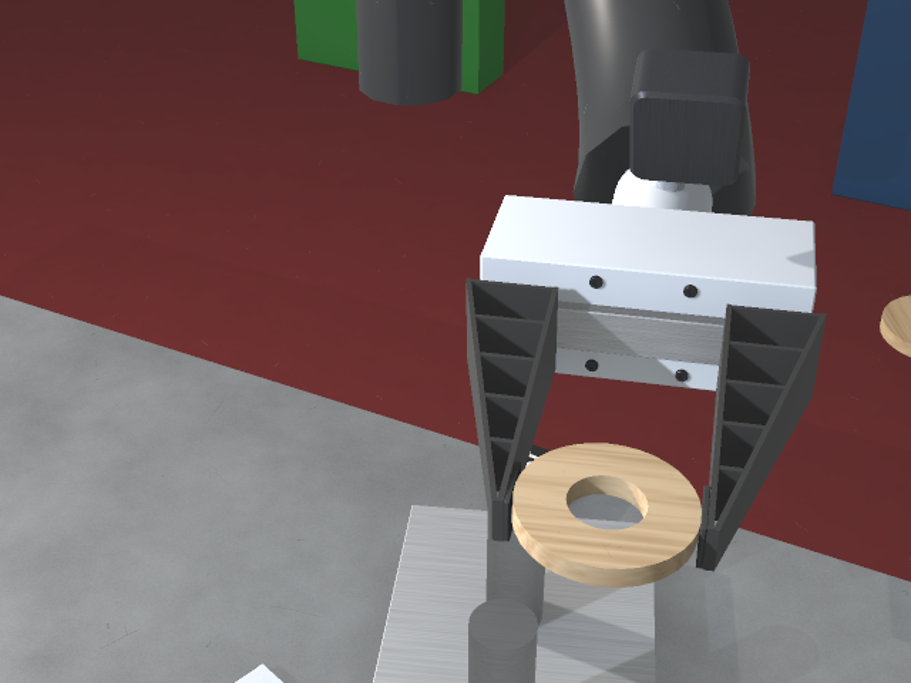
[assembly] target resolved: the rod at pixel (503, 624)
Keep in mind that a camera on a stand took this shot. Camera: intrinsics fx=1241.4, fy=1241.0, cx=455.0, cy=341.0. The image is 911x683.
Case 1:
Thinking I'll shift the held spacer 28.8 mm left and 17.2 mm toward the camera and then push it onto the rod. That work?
Yes. It's already straight, so go ahead.

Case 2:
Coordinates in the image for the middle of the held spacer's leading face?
(604, 521)

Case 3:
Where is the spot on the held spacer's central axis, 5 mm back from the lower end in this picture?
(606, 508)

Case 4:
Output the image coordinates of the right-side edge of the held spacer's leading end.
(698, 529)

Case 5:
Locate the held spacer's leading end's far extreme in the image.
(605, 462)

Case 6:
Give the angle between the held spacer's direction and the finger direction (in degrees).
89

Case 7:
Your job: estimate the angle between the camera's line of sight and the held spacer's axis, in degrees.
48

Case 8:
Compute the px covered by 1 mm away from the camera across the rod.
2.4

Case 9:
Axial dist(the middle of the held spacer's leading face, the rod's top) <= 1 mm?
No

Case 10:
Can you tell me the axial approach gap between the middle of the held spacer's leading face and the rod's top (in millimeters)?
29.5

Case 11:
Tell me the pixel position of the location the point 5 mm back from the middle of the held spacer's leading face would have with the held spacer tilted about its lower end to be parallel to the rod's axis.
(605, 508)

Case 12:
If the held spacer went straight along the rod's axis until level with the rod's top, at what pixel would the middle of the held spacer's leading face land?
(598, 590)
